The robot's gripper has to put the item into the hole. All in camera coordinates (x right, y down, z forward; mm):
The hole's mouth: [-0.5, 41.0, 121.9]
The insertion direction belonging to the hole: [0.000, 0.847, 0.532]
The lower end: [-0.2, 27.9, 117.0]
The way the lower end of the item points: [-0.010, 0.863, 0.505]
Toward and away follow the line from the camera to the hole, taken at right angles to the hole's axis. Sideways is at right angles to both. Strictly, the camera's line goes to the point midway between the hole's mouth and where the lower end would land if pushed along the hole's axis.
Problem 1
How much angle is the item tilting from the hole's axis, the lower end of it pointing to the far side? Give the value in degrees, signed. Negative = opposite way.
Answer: -2
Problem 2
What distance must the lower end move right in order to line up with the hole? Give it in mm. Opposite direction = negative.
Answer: 0
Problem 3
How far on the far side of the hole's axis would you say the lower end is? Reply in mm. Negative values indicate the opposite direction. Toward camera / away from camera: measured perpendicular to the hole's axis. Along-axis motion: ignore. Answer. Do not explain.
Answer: 3
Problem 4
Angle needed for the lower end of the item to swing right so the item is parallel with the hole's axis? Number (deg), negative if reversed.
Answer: 1
